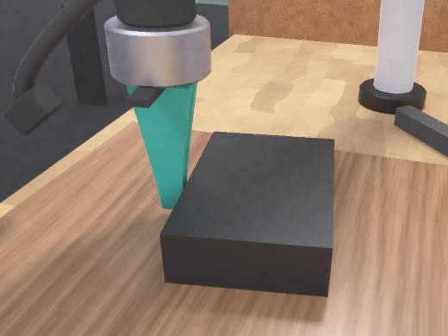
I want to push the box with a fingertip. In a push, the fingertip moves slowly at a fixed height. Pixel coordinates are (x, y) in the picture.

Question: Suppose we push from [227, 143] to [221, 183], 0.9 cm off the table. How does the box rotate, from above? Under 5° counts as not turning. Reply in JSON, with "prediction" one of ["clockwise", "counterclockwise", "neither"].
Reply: {"prediction": "counterclockwise"}
